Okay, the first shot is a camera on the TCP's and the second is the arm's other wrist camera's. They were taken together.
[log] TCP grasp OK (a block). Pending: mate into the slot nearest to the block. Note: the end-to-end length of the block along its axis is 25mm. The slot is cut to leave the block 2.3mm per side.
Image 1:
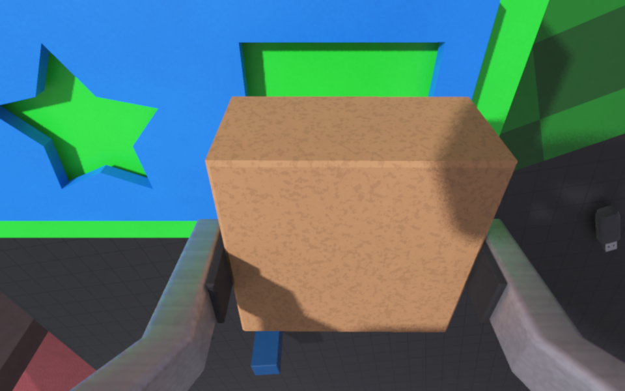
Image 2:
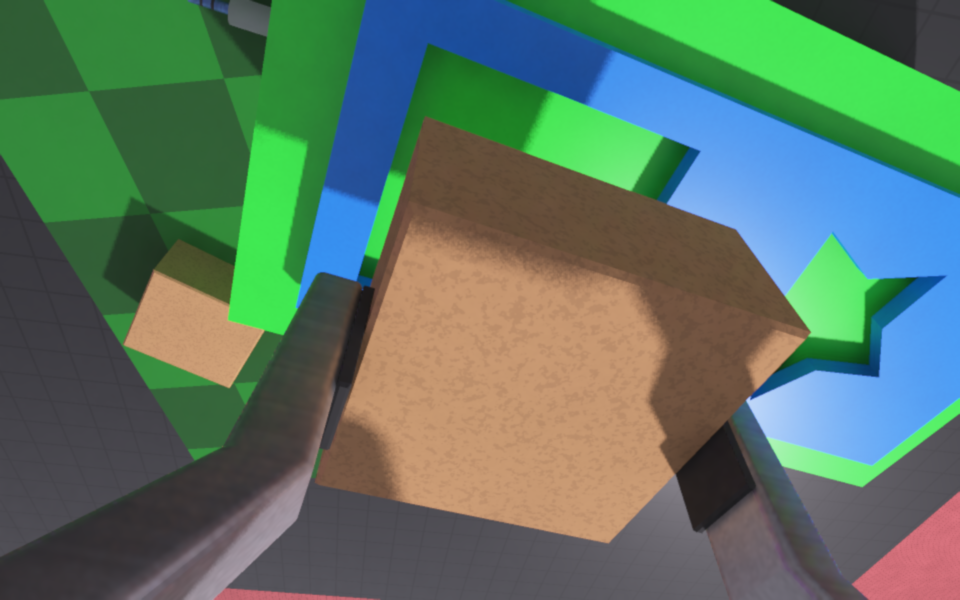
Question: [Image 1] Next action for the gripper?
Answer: It's lined up and straight, so slide it straight in.
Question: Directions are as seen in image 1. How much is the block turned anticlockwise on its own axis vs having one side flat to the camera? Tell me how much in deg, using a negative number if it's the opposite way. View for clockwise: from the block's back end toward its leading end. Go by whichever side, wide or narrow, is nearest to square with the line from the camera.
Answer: -7
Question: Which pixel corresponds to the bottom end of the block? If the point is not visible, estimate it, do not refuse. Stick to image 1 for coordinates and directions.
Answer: (343,187)
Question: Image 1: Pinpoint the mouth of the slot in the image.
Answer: (337,133)
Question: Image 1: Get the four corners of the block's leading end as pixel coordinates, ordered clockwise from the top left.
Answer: (236,98), (463,98), (420,252), (258,251)
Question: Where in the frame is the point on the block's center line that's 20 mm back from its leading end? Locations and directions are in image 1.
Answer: (349,248)
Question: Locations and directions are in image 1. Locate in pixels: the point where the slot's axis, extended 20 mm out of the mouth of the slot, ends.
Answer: (341,172)
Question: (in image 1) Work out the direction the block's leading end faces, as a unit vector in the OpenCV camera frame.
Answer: [0.01, -0.63, 0.77]
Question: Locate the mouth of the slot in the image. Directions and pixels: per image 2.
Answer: (513,224)
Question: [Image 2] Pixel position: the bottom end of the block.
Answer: (522,302)
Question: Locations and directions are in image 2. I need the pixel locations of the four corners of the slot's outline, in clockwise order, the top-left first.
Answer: (427,42), (701,151), (573,349), (354,286)
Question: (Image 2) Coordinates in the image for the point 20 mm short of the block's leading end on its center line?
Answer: (532,392)
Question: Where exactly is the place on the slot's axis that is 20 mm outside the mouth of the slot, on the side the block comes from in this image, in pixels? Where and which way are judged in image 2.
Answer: (519,282)
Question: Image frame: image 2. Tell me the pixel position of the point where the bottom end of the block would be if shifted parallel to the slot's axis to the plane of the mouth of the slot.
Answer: (513,223)
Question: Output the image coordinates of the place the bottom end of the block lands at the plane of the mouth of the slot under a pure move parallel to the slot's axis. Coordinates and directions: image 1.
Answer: (338,134)
